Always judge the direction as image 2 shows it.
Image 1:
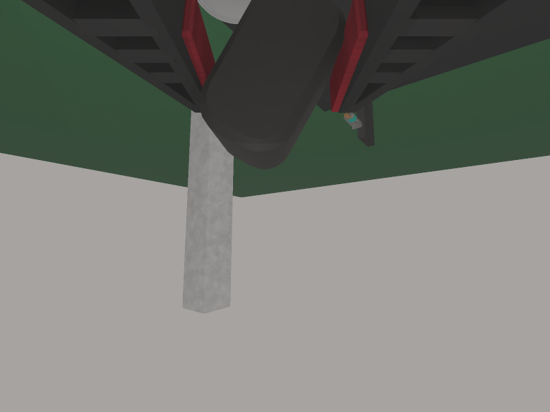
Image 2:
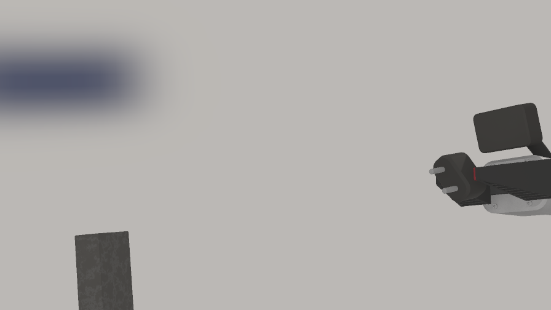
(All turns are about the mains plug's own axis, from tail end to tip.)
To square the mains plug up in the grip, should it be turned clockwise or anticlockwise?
clockwise
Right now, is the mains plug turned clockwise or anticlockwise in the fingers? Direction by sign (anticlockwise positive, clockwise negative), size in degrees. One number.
29
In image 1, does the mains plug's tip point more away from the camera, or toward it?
away
